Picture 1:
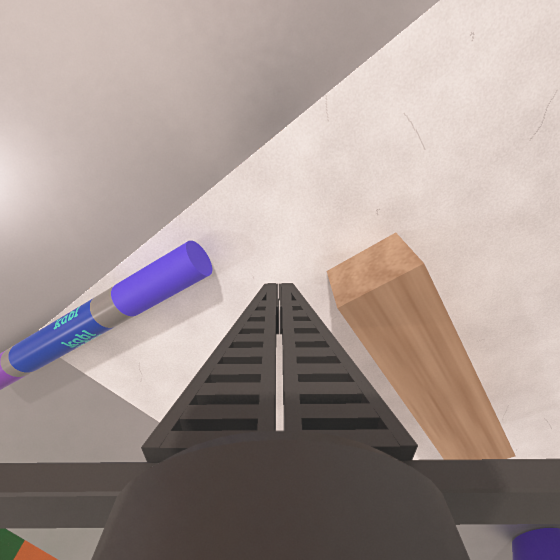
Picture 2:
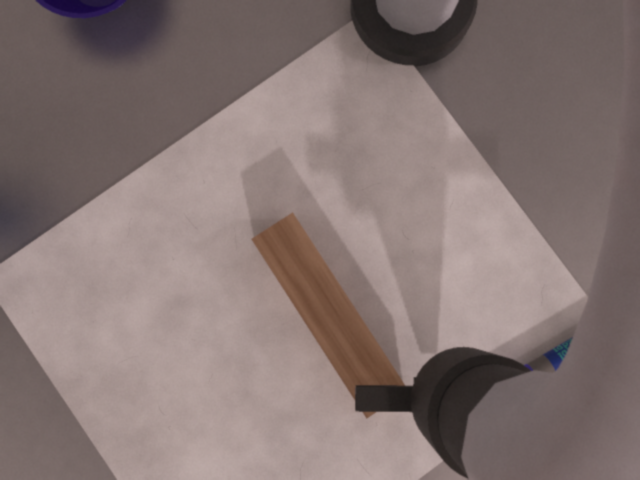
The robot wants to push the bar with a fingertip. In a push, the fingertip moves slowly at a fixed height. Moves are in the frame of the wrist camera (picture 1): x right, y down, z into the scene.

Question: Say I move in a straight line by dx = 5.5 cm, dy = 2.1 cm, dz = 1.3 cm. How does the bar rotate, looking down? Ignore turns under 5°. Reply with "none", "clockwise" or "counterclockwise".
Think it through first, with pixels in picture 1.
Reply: The push goes from [278, 297] to [401, 342].
In picture 1, it goes mostly right.
The center of mass is at [429, 371].
The push's line passes above the center of mass.
Pushing right, above the center of mass, turns it clockwise.
Answer: clockwise
